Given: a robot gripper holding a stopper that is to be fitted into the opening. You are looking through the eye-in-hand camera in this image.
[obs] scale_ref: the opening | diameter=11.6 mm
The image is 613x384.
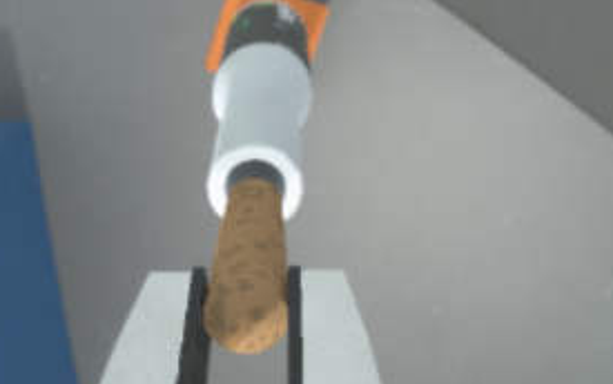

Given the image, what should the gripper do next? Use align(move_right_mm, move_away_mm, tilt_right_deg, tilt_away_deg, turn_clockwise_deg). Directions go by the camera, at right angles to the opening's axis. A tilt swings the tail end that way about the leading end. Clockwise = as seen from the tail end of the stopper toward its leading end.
align(-0.1, 0.2, 0, 0, 0)
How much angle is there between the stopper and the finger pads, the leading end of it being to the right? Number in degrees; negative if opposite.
0
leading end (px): [254, 204]
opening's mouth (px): [255, 188]
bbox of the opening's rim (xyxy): [223, 158, 287, 217]
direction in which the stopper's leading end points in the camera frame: [0.01, -0.33, 0.94]
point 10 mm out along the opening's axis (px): [253, 211]
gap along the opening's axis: 7.5 mm
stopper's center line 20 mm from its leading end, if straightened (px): [250, 256]
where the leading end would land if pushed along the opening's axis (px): [255, 187]
